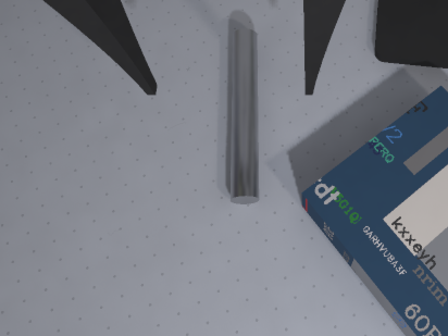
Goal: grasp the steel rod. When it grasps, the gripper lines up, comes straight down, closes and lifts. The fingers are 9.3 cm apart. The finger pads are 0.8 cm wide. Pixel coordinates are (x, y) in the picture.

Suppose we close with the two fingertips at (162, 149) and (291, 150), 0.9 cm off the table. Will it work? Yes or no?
Yes
